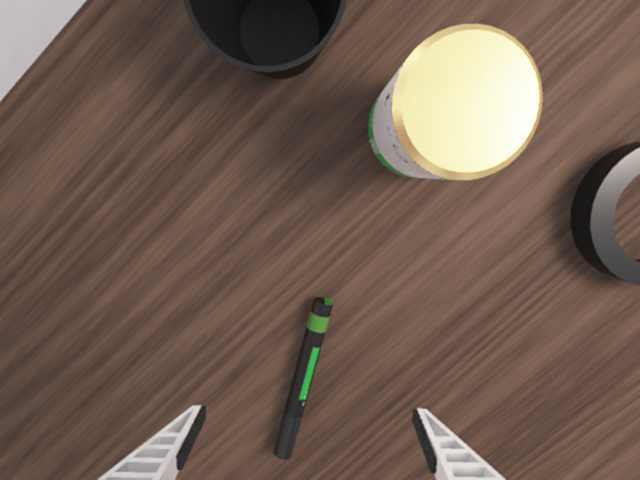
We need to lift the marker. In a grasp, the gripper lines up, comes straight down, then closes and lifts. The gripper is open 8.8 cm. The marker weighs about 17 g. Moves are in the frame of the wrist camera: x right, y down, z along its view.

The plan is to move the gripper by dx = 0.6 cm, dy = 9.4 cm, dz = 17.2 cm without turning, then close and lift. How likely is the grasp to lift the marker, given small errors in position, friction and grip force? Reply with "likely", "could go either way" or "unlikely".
likely

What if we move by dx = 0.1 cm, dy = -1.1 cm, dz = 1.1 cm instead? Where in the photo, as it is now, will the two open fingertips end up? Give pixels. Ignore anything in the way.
(216, 377) and (409, 380)

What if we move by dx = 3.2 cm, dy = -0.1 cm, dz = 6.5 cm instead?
(292, 363) and (441, 365)
